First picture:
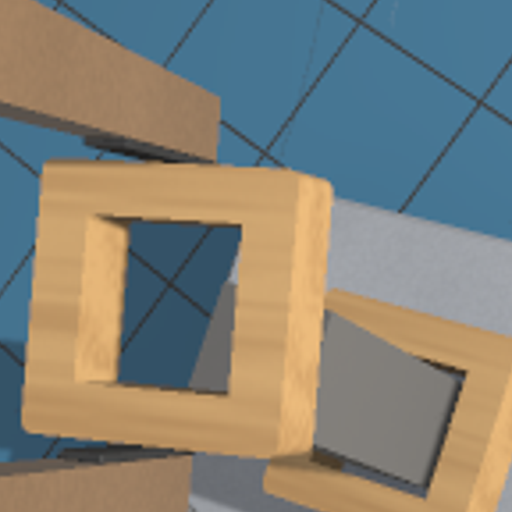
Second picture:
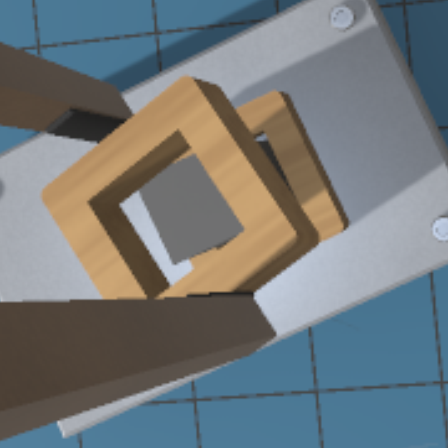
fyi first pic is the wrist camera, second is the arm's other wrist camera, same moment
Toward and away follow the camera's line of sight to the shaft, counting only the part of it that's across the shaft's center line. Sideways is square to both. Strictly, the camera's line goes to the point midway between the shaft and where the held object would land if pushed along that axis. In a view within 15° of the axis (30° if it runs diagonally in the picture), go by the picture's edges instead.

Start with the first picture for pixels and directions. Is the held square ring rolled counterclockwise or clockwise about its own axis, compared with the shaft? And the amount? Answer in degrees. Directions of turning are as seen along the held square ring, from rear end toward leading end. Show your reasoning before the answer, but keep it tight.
Across its leading end, its midline runs from (186, 442) to (208, 173)
Matched to the shaft, that would run from (163, 437) to (231, 176)
So it's rolled about 11° counterclockwise
=> Counterclockwise, 11°

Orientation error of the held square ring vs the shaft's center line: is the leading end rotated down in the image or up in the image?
Up

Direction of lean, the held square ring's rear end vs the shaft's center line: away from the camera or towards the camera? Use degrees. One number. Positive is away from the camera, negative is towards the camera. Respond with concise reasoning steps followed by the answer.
Leading end at (197, 307)
10 mm back along its center line: (151, 303)
If it were straight, that would be at (144, 281)
The difference has a component of 14.3 px towards the camera
At about 9.61 px/mm, that's 14.3 / 9.61 = 1.5 mm
Its rear end leans asin(1.5 / 10) = 9° that way, so its leading end points away from the camera
=> -9

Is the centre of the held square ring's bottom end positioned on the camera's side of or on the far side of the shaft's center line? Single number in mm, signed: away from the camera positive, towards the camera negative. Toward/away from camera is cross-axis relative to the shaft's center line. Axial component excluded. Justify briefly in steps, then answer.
The first picture: leading end at (197, 307), shaft at (257, 356)
The second picture: leading end at (194, 217), shaft at (194, 204)
Let g be the gap along the axis, d the offset away from the first picture's camera, and s the offset downward in the first picture
s ≈ -1.8 mm
In the first picture it looks 6.9 mm out along the axis: 0.48 g + 0.88 d + 0.01 s = 6.9
In the second picture it looks 0.4 mm out along the axis: 0.23 g - 0.97 d + 0.07 s = 0.4
Solving: g = 10.7 mm, d = 2.0 mm
=> 2.0
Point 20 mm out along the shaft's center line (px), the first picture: (157, 310)
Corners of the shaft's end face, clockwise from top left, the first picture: (224, 280), (332, 311), (291, 435), (183, 400)
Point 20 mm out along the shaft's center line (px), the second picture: (157, 213)
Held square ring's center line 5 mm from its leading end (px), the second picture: (177, 216)
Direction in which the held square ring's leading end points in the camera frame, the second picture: [0.35, 0.06, 0.93]
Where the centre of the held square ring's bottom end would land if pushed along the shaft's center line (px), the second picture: (212, 212)
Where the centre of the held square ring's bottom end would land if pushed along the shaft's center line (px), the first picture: (248, 332)
